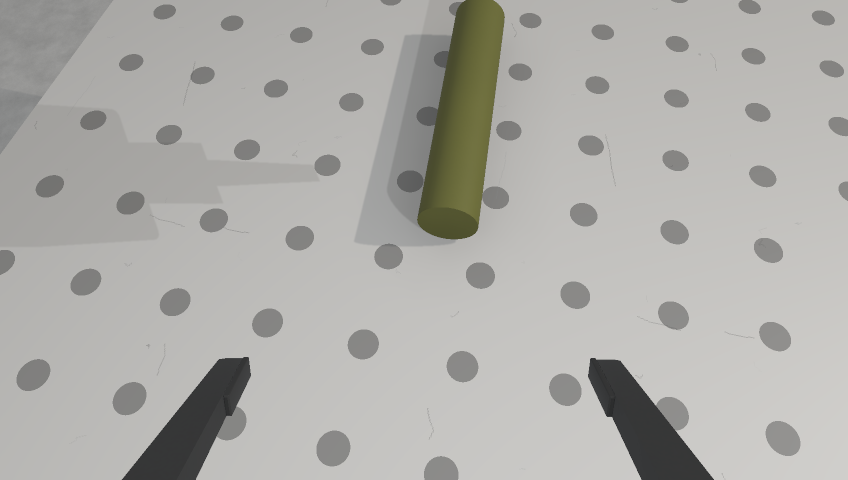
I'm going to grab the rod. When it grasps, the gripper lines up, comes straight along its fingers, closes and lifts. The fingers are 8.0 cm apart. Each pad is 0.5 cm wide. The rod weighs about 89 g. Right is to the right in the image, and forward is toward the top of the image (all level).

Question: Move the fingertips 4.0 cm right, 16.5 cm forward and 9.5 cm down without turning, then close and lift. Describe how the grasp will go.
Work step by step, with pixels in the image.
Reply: Open fingertips: (420, 107) and (572, 108)
Their height above the table: 2.1 cm
Way in: clear.
The fingers overlap it by 1.7 cm from their tips.
Width at the pads: 2.7 cm
Once gripped, the pads press on it about 20° from head-on.
Weight: about 89 g
Center of mass: (465, 109)
The pads can hold that.
Answer: It's held firmly, and lifts cleanly.

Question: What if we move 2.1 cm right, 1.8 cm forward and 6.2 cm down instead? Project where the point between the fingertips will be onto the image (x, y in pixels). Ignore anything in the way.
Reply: (479, 366)

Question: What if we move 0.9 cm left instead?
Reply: (380, 366)

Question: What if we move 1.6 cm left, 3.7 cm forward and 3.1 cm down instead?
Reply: (370, 278)

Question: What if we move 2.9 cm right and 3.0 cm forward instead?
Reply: (530, 255)

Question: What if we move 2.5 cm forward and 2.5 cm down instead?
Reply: (420, 307)

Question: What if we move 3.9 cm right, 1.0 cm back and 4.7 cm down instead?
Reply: (549, 443)
